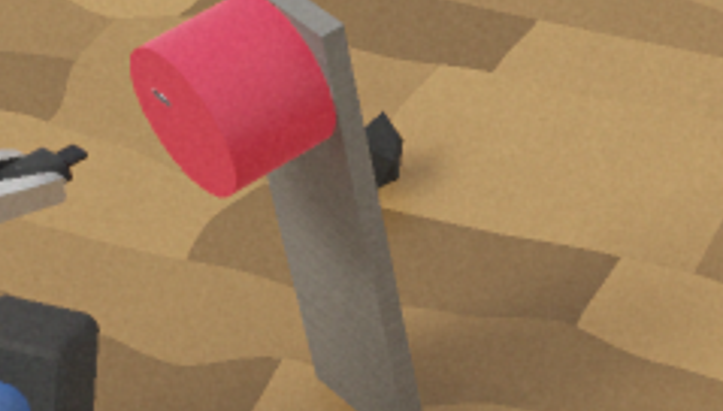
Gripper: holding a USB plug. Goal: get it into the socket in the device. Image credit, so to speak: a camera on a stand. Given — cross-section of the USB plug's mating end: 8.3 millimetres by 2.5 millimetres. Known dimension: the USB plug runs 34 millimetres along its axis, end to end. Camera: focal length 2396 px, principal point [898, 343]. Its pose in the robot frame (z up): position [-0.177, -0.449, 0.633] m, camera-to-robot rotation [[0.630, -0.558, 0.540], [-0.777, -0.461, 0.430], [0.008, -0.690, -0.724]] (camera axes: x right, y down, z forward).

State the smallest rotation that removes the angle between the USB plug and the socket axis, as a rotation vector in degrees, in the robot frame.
[0, 0, 0]
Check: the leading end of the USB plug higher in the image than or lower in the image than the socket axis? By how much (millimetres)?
Lower, 1.5 mm
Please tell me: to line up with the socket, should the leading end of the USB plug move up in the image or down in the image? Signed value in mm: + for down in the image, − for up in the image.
-1.5
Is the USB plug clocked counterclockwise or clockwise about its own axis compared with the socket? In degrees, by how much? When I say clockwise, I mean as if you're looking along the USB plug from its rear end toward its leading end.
Unclear from this view: somewhere between 2 degrees clockwise and 43 degrees counterclockwise. A closer look or another angle would help.
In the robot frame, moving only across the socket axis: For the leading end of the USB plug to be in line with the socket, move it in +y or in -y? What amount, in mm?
+y, 1.5 mm
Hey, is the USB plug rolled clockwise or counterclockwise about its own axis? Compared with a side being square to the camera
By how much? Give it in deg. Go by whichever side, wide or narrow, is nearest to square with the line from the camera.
Can't tell exactly from this view: somewhere between 49 degrees clockwise and 4 degrees clockwise. A closer look or another angle would help.
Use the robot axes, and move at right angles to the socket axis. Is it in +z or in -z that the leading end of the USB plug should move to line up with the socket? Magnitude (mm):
+z, 0.7 mm
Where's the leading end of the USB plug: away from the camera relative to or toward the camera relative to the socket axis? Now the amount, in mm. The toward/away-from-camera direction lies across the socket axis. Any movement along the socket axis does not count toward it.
Unclear from this view: somewhere between 6.0 mm toward and 5.0 mm away. A closer look or another angle would help.
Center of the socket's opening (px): [161, 98]
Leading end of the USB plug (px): [80, 150]
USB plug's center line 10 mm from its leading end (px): [48, 167]
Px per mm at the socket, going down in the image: 3.7
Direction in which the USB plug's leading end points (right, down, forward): [0.69, -0.52, 0.51]
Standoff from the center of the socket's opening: 27.3 mm
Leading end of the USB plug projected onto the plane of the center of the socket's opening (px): [165, 102]
